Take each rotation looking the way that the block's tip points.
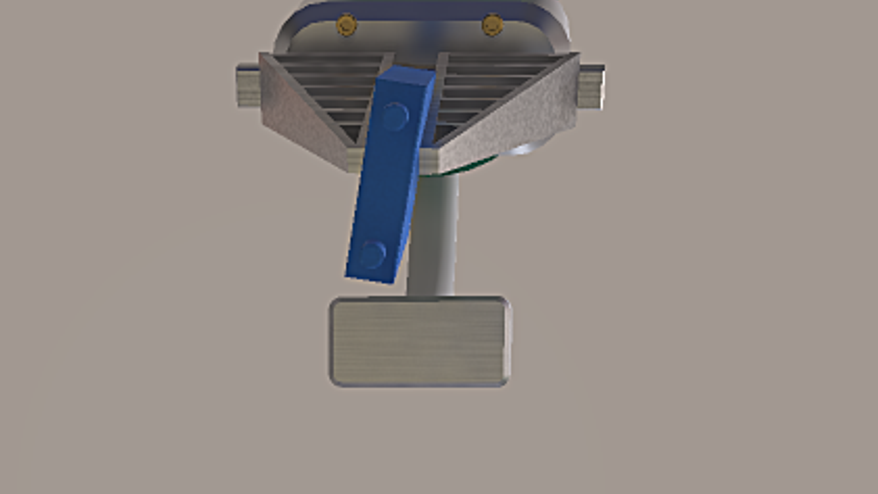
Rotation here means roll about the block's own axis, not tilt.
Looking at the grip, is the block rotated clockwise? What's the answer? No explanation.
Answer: No
